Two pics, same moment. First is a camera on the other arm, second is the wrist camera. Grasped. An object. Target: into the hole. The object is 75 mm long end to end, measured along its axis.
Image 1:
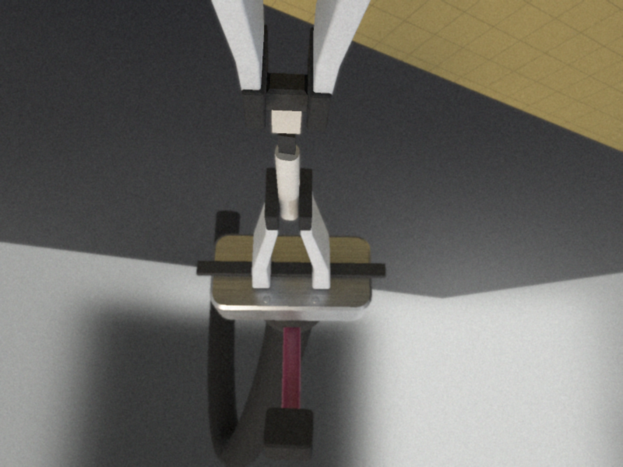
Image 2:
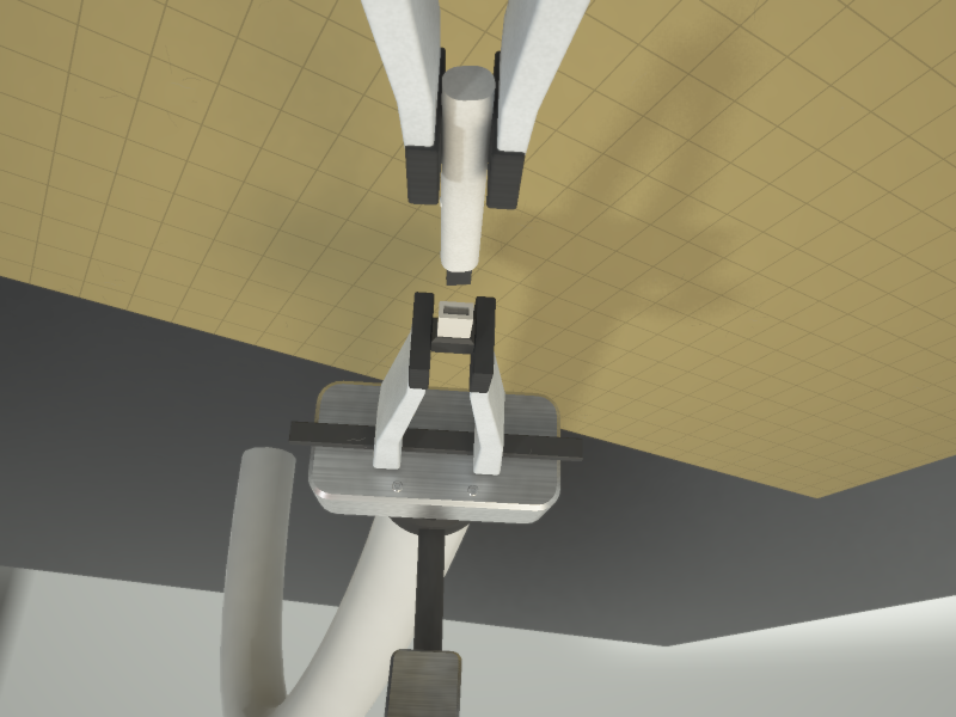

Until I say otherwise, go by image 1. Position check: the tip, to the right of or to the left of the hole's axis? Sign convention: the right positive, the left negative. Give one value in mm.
+0.2
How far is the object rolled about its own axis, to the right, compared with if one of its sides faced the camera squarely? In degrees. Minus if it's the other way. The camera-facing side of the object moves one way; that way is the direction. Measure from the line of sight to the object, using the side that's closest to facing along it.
-11
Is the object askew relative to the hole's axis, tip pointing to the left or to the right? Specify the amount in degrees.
left, 2°
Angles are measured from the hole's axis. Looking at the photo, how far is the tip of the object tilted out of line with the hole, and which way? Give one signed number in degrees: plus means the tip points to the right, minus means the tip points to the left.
-2°
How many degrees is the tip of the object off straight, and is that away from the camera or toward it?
2°, toward the camera
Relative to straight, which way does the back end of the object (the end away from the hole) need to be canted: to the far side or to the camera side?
Camera side
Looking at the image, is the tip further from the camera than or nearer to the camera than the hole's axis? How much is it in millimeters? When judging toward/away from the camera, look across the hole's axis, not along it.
further, 3.8 mm
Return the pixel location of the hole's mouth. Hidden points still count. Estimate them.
(286, 127)
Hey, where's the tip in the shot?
(286, 134)
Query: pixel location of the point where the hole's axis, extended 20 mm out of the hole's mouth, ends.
(285, 157)
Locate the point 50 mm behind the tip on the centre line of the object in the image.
(288, 192)
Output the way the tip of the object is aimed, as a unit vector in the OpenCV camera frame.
[0.03, -0.35, -0.94]
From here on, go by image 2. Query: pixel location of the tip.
(458, 282)
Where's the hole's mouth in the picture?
(456, 310)
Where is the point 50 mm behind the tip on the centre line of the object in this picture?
(464, 167)
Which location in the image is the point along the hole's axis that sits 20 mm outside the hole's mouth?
(460, 278)
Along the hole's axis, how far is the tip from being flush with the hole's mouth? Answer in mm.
10.1 mm
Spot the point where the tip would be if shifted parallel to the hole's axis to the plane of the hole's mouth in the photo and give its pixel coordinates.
(456, 298)
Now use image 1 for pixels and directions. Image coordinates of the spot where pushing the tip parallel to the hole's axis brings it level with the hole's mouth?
(286, 118)
